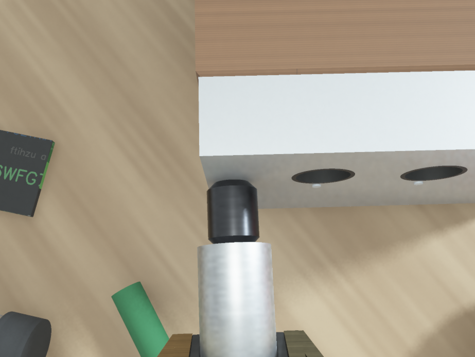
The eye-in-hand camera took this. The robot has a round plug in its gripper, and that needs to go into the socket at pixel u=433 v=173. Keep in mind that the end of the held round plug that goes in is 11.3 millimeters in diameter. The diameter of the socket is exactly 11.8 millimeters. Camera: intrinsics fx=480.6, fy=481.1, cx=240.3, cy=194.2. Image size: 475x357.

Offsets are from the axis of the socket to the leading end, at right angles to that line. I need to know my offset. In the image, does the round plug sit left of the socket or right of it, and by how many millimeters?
Left of it, 44 mm
